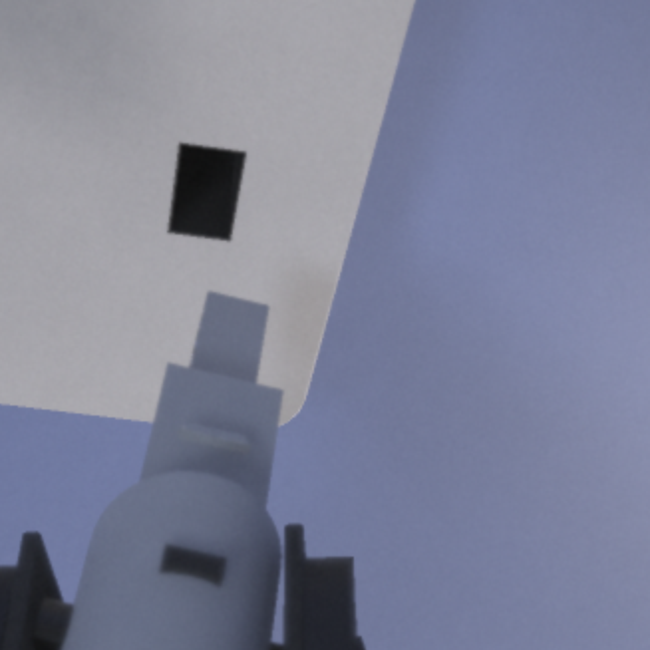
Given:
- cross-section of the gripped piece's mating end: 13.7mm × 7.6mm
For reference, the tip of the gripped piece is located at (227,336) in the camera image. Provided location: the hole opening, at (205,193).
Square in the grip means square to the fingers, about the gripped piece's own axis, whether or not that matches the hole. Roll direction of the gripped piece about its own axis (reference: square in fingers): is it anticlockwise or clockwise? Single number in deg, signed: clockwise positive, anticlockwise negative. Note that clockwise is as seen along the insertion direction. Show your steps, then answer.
Across its tip, its midline runs from (199,329) to (256,343)
Square in the fingers, that would run from (199,335) to (256,336)
So it's rolled about 17° clockwise
So: 17
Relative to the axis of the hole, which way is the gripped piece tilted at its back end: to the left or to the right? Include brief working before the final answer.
Tip at (227,336)
30 mm back along its center line: (190,526)
If it were straight, that would be at (217,529)
The difference has a component of 26.5 px to the left
At about 9.32 px/mm, that's 26.5 / 9.32 = 2.8 mm
Its back end leans asin(2.8 / 30) = 5° that way, so its tip points to the right
So: Left
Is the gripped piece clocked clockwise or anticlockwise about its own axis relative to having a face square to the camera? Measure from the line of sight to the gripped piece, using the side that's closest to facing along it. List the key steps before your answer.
Across its tip, its midline runs from (199,329) to (256,343)
Square to the camera, that would run from (199,330) to (256,341)
So it's rolled about 3° clockwise
So: Clockwise
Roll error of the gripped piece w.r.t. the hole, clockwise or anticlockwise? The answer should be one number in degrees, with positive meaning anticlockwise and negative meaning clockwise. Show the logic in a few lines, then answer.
Across its tip, its midline runs from (199,329) to (256,343)
Matched to the hole, that would run from (199,330) to (256,341)
So it's rolled about 3° clockwise
So: -3
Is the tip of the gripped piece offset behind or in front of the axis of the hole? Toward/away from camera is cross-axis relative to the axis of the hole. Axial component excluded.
Behind
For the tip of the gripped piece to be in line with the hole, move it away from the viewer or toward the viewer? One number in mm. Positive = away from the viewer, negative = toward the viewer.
-2.8
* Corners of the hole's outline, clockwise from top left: (181,144), (244,153), (228,239), (169,231)
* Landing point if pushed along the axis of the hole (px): (234,212)
